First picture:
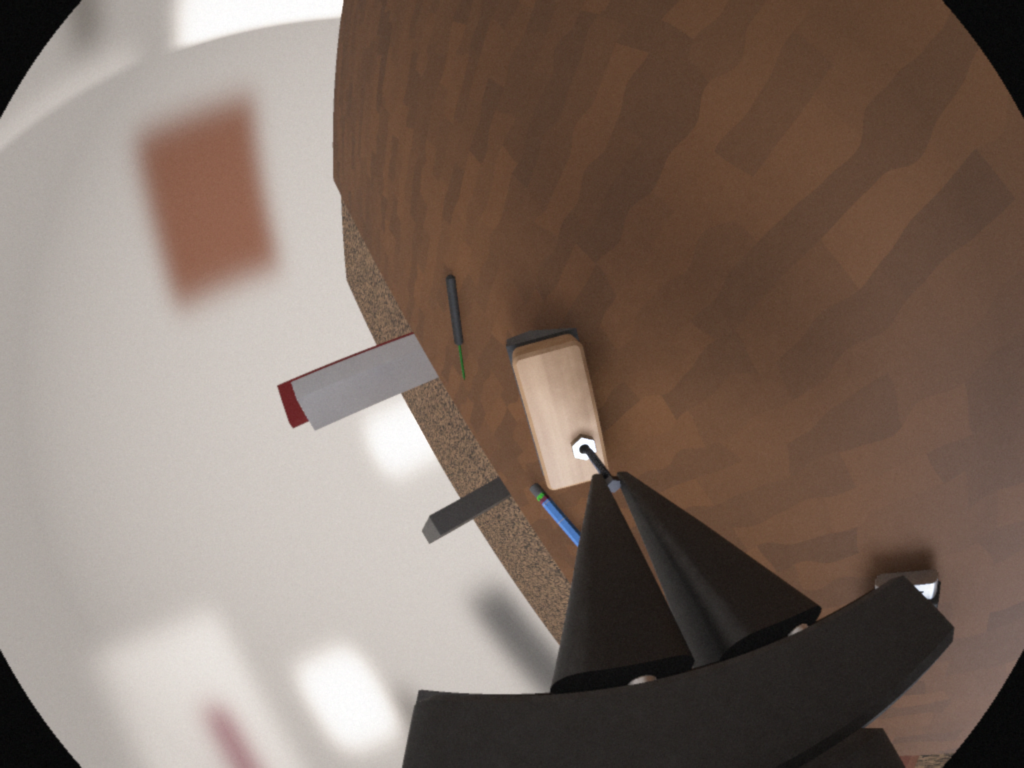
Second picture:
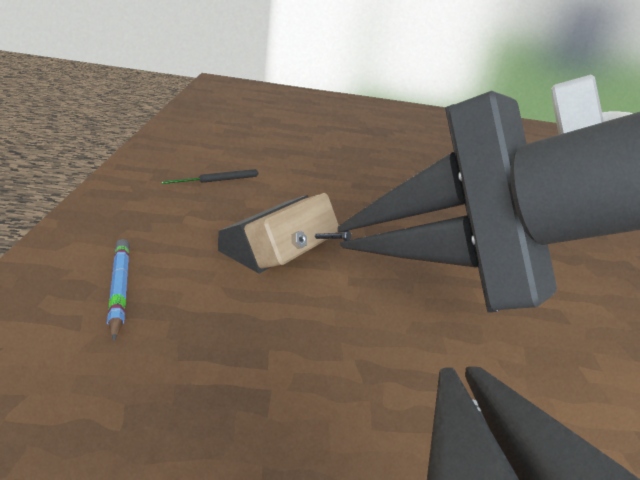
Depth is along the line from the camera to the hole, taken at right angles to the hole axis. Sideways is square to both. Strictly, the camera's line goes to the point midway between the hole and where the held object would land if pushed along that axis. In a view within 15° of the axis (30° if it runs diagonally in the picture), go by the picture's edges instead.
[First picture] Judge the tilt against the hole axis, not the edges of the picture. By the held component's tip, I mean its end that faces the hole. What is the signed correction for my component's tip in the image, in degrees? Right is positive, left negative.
7°
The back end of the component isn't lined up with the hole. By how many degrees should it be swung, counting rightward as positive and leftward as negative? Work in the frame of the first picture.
-7°
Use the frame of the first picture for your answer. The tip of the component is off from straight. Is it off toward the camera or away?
toward
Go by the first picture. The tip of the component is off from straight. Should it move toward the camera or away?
away
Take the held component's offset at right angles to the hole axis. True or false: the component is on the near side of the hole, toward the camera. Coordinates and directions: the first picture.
True
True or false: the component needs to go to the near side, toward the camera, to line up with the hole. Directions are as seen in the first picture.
False
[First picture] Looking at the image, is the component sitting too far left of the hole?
No
